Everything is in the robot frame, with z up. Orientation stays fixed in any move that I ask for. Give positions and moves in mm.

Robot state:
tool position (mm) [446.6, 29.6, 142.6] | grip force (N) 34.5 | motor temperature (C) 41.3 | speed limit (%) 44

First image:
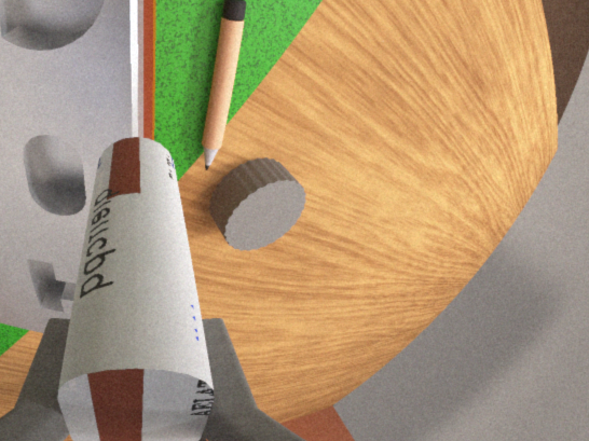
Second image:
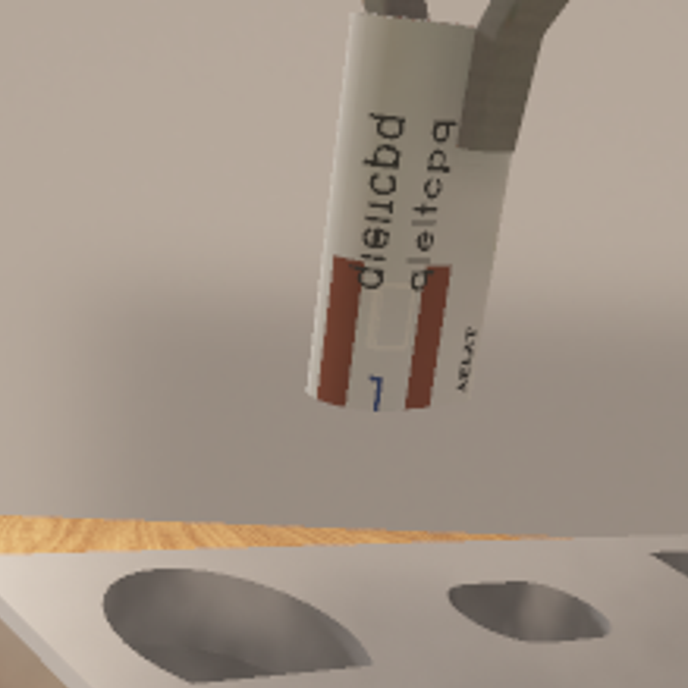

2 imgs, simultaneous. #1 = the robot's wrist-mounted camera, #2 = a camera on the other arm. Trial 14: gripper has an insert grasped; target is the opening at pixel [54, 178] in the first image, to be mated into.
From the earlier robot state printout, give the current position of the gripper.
[446.6, 29.6, 142.6]
